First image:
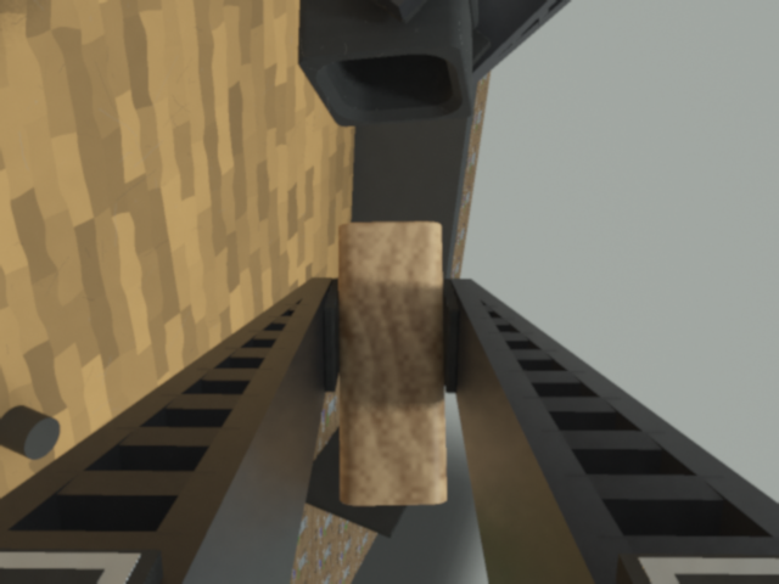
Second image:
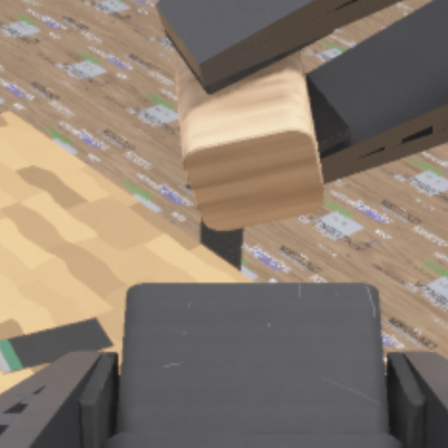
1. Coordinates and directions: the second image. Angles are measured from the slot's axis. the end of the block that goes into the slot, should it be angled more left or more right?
left
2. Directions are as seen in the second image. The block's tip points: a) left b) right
b
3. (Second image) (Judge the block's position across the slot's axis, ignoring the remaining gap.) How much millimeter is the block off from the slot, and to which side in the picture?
0.6 mm to the right
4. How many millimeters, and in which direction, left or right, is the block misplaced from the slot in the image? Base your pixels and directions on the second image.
0.6 mm, right
